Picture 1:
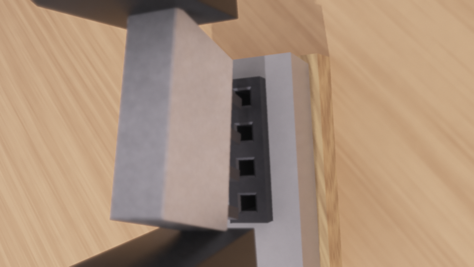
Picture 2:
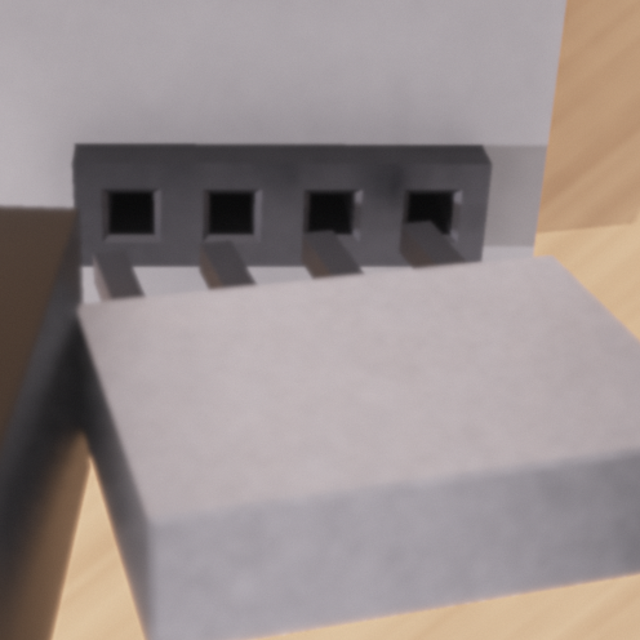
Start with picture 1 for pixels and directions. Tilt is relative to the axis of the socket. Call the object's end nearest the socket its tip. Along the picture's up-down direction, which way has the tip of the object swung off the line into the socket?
Downward

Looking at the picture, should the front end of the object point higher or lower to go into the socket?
higher

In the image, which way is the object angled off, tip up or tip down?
Tip down

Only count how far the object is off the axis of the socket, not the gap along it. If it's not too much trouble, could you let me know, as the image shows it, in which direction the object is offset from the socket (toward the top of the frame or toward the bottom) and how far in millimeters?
Toward the bottom of the frame, 1.6 mm

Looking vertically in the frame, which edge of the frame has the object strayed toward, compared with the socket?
The bottom edge
